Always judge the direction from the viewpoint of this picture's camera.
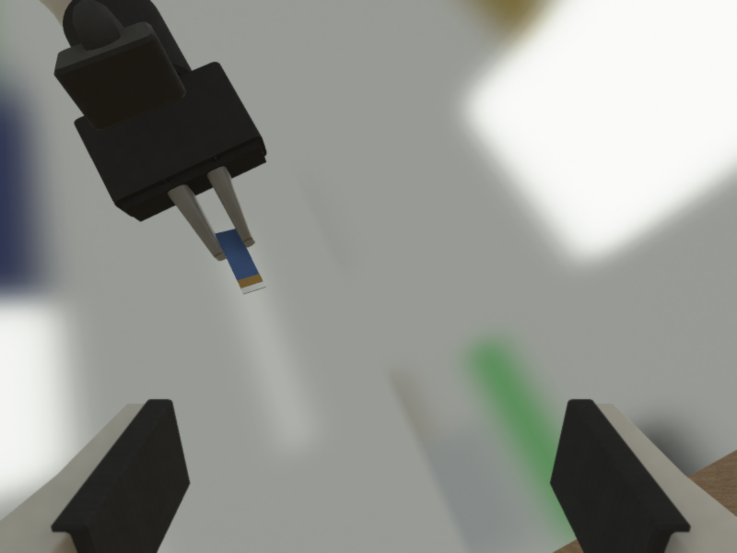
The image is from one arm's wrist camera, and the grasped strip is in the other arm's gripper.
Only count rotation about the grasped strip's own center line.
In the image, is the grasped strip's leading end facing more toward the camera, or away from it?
toward
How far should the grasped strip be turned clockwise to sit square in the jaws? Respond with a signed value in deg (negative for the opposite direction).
-19.7
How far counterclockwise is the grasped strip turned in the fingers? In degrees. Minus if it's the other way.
-19.7
